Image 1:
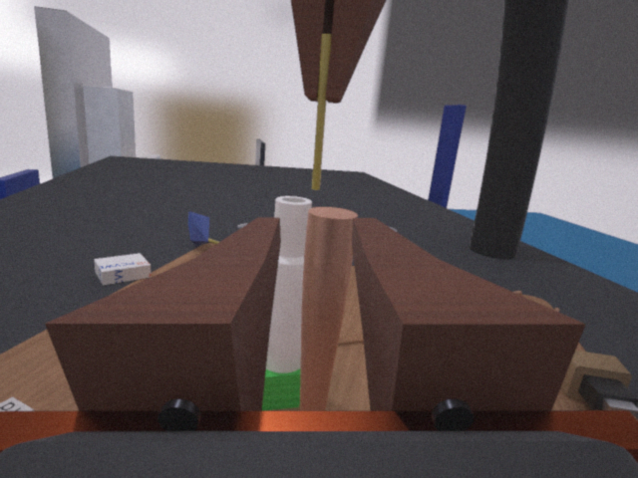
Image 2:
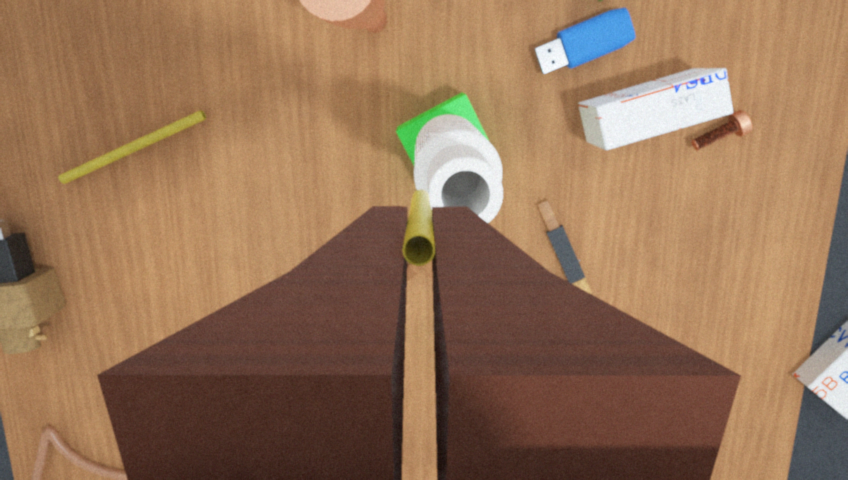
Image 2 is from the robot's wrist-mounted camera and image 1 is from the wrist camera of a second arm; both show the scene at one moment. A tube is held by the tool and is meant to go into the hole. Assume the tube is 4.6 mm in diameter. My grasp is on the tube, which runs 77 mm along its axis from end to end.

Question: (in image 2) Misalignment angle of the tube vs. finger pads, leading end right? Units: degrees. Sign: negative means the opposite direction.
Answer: 0
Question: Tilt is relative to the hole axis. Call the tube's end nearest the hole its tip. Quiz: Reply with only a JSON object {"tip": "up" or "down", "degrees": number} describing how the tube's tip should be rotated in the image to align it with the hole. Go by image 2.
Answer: {"tip": "up", "degrees": 6}
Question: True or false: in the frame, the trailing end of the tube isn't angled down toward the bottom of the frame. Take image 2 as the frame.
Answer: True
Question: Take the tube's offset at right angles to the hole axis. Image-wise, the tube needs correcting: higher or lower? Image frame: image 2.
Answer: Lower
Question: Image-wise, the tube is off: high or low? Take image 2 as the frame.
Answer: High
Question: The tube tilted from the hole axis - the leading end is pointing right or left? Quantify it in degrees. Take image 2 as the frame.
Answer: 0°
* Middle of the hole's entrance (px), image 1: (293, 200)
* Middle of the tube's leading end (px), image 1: (315, 188)
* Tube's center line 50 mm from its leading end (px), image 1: (322, 93)
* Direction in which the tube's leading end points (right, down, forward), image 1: [-0.07, 0.92, 0.39]
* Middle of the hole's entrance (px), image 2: (465, 194)
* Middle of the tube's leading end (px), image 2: (421, 198)
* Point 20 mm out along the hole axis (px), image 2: (471, 210)
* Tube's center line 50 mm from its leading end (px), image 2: (419, 224)
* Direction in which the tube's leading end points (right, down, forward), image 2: [0.00, -0.16, 0.99]
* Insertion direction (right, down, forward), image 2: [-0.01, -0.27, 0.96]
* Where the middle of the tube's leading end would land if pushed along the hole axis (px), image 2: (421, 192)
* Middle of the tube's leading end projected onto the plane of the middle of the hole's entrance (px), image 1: (314, 203)
